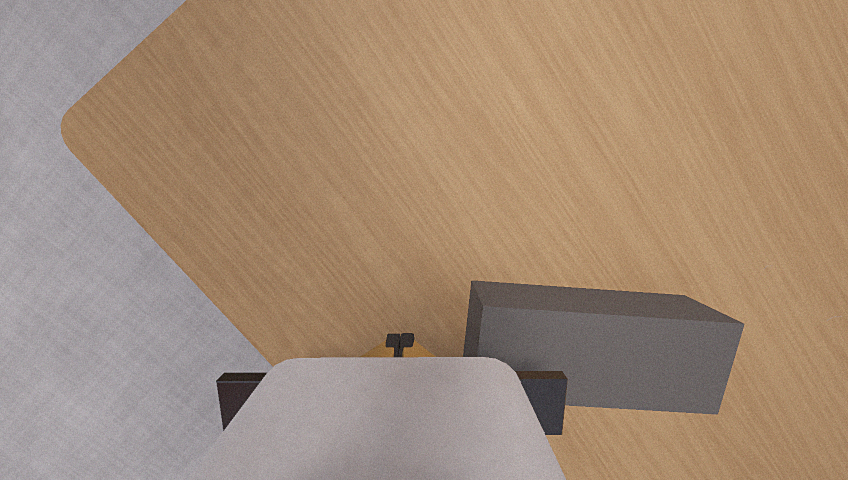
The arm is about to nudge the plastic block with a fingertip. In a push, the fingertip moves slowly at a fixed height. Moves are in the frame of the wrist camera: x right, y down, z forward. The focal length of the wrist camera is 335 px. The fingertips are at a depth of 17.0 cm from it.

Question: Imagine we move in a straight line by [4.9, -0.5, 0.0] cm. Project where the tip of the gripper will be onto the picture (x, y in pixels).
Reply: [498, 333]

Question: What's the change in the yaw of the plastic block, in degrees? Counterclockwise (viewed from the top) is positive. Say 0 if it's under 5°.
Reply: 0
